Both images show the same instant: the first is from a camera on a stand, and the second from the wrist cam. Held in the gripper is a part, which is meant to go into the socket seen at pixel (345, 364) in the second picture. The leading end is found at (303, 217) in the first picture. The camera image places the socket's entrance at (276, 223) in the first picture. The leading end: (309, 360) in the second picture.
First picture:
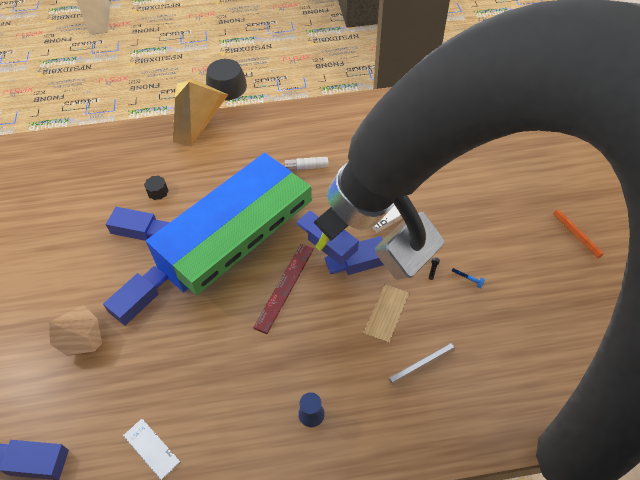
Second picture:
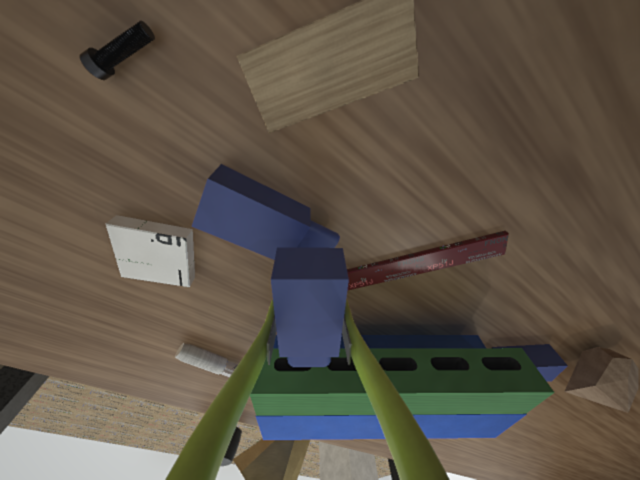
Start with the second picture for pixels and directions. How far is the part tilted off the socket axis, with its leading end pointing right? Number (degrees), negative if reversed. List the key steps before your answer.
Leading end at (309, 360)
50 mm back along its center line: (309, 298)
If it were straight, that would be at (309, 300)
The difference has a component of 0.5 px left
At about 2.28 px/mm, that's 0.5 / 2.28 = 0.2 mm
Its rear end leans asin(0.2 / 50) = 0° that way
Final answer: 0
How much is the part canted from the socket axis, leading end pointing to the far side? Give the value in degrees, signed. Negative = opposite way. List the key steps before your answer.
Leading end at (309, 360)
50 mm back along its center line: (309, 298)
If it were straight, that would be at (309, 300)
The difference has a component of 2.5 px to the far side
At about 1.83 px/mm, that's 2.5 / 1.83 = 1.4 mm
Its rear end leans asin(1.4 / 50) = 2° that way, so its leading end points to the near side
Final answer: -2
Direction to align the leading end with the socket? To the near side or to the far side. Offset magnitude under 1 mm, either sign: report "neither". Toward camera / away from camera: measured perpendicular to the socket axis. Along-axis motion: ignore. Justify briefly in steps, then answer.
The second picture: leading end at (309, 360), socket at (345, 364)
The first picture: leading end at (303, 217), socket at (276, 223)
Let g be the gap along the axis, d the offset away from the second picture's camera, and s the offset to the right in the second picture
s ≈ -21.6 mm
In the second picture it looks -3.2 mm out along the axis: 0.46 g + 0.88 d + 0.12 s = -3.2
In the first picture it looks 19.4 mm out along the axis: 0.88 g + 0.39 d - 0.27 s = 19.4
Solving: g = 20.5 mm, d = -11.4 mm
Final answer: far side
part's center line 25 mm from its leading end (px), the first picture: (319, 229)
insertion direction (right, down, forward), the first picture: [-0.73, -0.55, 0.41]
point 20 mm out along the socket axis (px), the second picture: (348, 346)
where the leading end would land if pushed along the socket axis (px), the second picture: (309, 377)
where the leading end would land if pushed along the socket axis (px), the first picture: (290, 207)
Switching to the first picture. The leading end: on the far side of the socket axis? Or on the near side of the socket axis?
far side
